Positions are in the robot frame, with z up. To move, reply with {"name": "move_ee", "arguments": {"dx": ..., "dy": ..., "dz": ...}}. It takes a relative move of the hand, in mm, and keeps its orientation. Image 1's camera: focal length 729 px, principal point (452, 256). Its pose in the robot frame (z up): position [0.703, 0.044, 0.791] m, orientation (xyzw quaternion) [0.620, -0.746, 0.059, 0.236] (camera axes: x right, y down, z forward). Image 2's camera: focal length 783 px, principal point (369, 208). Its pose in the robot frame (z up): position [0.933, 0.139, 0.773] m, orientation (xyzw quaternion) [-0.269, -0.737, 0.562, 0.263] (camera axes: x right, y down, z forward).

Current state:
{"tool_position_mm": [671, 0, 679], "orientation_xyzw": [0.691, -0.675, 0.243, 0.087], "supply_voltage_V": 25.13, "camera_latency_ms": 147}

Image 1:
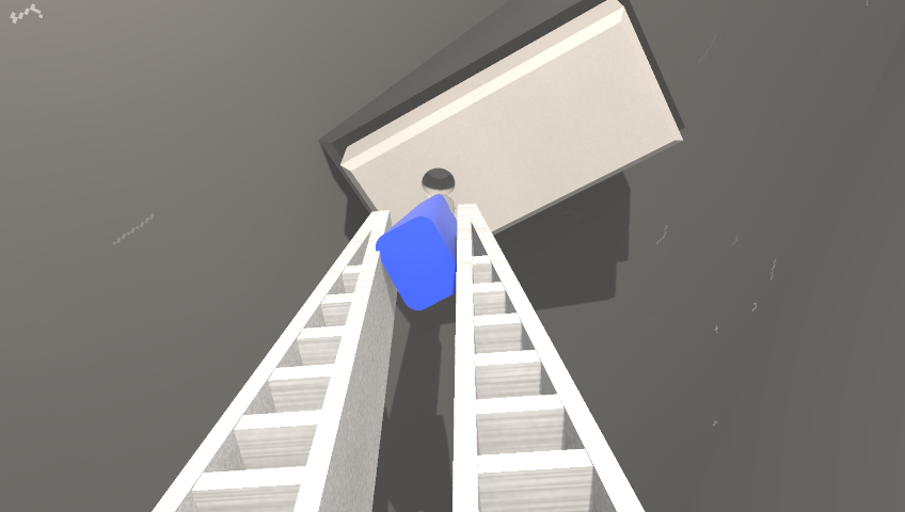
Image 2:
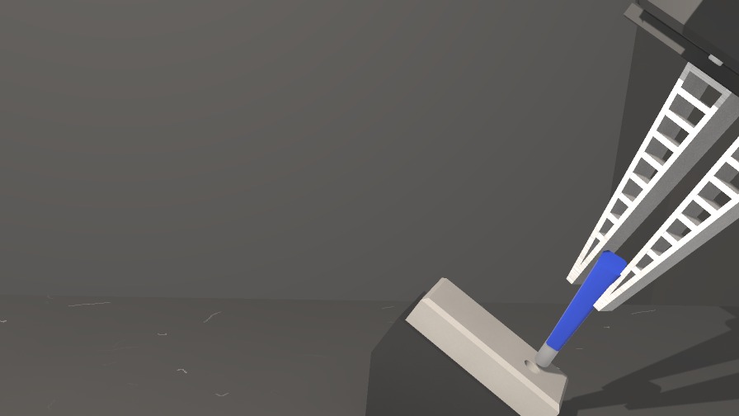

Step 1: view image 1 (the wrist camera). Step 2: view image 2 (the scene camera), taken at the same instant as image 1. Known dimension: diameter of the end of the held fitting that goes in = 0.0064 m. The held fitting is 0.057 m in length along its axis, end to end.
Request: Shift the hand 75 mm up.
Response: {"name": "move_ee", "arguments": {"dx": 0, "dy": 0, "dz": 75}}
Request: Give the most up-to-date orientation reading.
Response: [0.691, -0.675, 0.243, 0.087]
